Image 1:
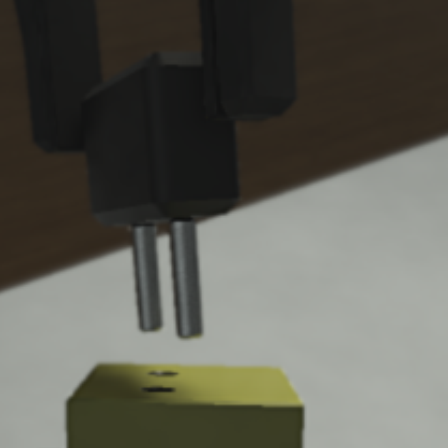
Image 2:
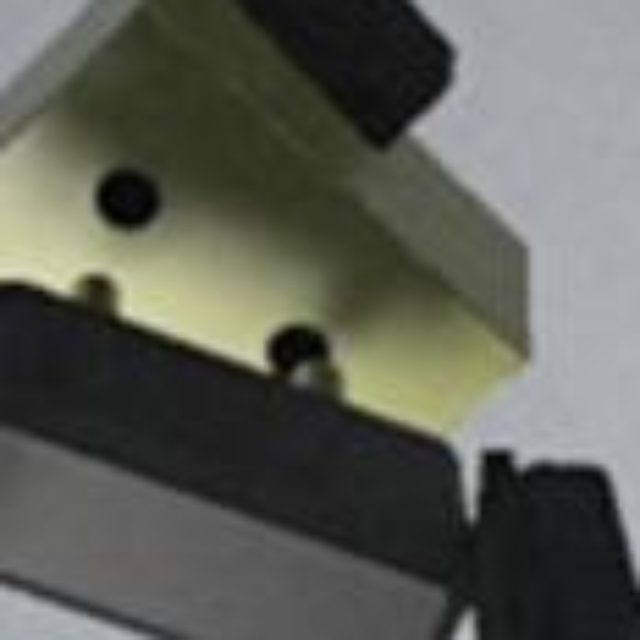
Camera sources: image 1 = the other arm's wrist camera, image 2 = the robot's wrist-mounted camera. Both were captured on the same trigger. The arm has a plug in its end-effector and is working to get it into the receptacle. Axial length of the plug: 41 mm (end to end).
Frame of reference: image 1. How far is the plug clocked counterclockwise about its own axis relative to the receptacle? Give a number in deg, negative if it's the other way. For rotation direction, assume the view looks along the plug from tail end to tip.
+22
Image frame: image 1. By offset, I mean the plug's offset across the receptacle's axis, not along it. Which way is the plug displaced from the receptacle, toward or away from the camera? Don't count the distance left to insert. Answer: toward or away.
away
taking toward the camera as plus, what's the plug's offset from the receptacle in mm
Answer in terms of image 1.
-2 mm
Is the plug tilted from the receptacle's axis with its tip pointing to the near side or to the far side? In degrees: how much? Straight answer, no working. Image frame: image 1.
0°
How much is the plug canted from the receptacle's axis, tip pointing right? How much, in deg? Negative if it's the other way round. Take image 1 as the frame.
+5
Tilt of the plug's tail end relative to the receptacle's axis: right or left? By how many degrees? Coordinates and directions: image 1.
5° left
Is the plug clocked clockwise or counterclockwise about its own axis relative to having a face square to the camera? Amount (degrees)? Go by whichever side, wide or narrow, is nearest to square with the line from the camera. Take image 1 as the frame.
19° counterclockwise
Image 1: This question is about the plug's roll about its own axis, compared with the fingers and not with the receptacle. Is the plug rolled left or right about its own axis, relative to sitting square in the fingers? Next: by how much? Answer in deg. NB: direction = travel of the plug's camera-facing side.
19° left
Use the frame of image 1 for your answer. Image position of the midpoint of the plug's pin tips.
[170, 334]
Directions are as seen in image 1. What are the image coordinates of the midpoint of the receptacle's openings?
[161, 381]
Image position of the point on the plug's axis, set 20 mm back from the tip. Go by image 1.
[160, 208]
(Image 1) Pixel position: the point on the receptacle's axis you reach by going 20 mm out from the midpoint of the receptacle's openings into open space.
[162, 256]
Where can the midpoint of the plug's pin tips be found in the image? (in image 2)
[208, 339]
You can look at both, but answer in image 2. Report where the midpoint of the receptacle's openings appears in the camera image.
[213, 277]
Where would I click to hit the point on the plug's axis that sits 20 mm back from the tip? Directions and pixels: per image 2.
[200, 441]
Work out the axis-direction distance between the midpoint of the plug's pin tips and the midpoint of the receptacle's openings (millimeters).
8
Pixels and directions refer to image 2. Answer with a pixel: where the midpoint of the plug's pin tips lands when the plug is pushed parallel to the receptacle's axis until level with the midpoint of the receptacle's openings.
[217, 300]
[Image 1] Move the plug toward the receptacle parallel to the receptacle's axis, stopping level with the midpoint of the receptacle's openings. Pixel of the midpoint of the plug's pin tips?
[169, 380]
